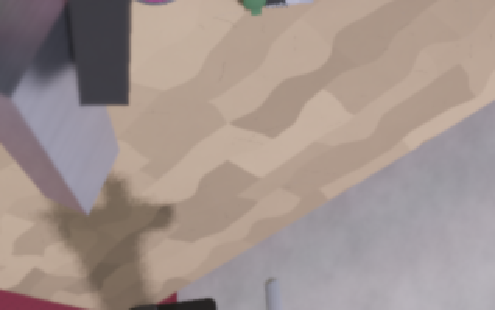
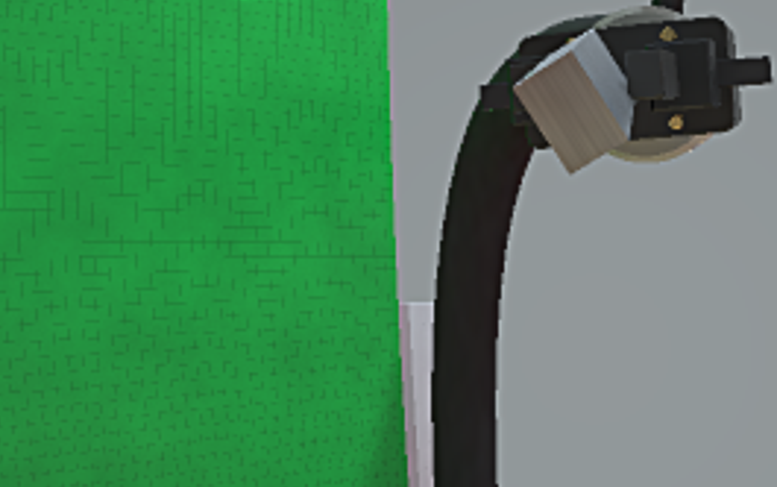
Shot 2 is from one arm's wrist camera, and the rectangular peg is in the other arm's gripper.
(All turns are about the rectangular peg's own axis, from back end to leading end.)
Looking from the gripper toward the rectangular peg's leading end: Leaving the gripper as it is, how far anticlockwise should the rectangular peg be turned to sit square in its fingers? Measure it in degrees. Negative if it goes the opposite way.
25.6
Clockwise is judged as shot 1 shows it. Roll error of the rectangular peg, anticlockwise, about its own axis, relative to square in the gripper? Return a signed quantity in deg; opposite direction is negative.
-25.6
